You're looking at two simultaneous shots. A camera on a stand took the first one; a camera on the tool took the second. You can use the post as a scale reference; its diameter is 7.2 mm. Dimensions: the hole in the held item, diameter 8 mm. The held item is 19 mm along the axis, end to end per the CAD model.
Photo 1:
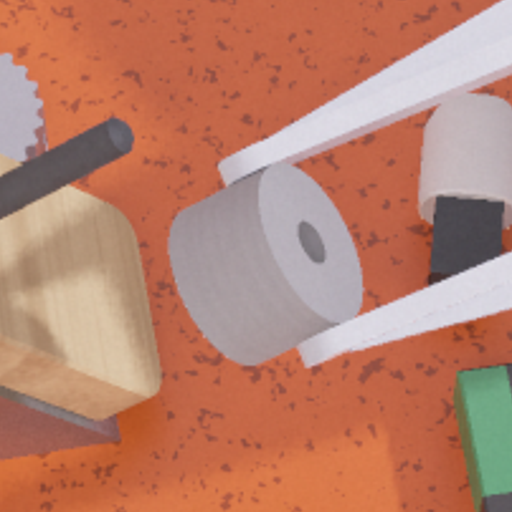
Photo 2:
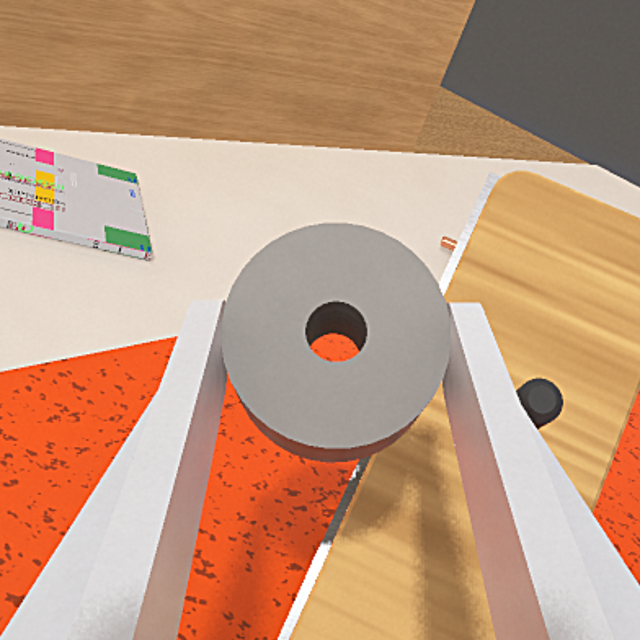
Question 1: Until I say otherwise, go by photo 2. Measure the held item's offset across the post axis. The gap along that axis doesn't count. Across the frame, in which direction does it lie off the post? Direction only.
left
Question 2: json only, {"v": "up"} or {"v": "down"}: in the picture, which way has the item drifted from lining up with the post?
{"v": "up"}
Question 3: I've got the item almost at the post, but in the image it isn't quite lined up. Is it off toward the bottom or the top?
top
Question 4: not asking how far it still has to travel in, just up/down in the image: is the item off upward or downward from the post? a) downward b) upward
b
